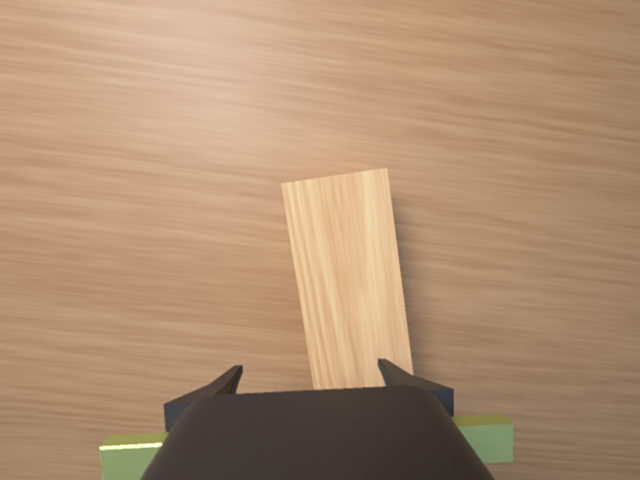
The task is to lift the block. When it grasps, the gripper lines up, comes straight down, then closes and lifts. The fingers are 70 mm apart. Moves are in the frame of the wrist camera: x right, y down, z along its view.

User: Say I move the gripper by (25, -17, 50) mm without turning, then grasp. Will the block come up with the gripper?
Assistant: Yes

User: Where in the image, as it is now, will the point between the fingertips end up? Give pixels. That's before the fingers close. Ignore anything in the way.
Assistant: (349, 309)

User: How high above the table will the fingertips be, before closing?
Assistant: 10 mm

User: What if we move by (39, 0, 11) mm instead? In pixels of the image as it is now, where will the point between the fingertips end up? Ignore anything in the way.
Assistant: (381, 357)

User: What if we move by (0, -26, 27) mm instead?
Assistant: (312, 303)

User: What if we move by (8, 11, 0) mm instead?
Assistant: (326, 385)

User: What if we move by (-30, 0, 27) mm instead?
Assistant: (262, 346)
